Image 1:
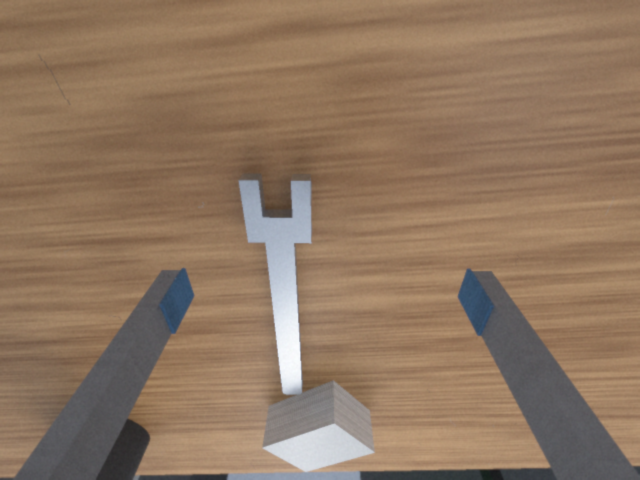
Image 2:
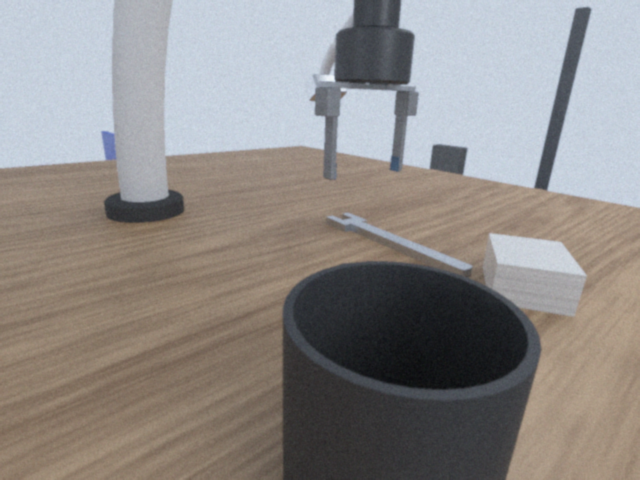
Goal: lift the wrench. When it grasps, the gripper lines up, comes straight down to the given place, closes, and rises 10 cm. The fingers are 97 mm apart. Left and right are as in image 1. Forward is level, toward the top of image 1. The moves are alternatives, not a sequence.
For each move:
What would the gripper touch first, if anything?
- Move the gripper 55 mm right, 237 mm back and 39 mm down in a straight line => The plastic block
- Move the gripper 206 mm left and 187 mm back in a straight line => Nothing
